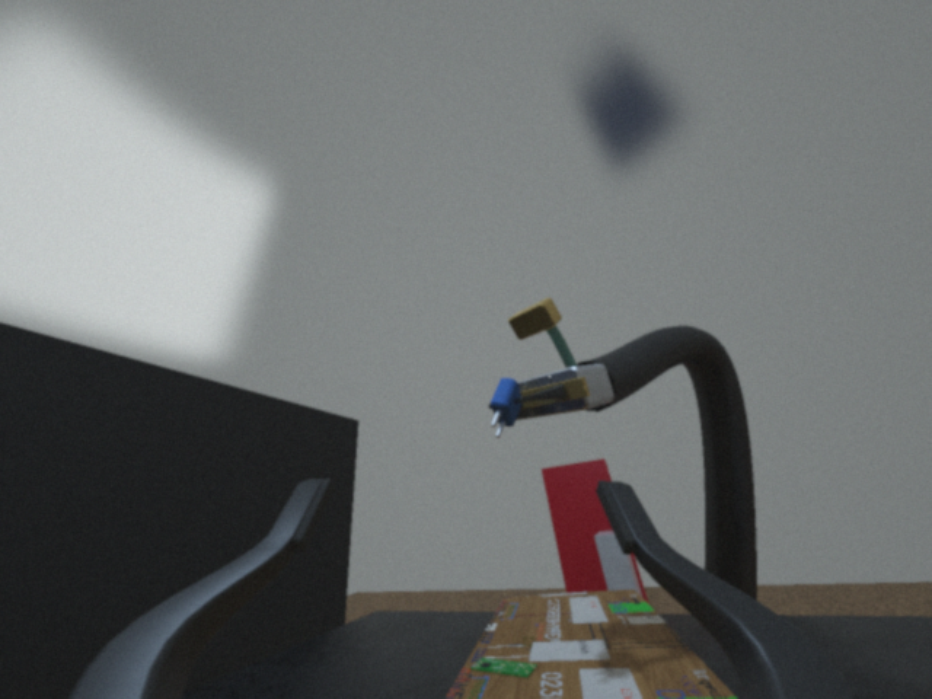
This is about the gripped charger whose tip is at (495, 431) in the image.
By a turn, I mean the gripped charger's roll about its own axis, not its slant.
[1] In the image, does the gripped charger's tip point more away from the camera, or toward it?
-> Toward

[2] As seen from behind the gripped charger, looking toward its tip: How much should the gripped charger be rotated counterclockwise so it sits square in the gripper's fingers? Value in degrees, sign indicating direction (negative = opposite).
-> -32

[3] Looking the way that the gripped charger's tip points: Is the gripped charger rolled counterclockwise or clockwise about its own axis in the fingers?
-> Counterclockwise

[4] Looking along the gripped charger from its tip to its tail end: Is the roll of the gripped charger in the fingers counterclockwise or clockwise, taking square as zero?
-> Clockwise

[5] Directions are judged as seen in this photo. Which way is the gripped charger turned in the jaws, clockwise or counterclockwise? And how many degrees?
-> 32 deg clockwise
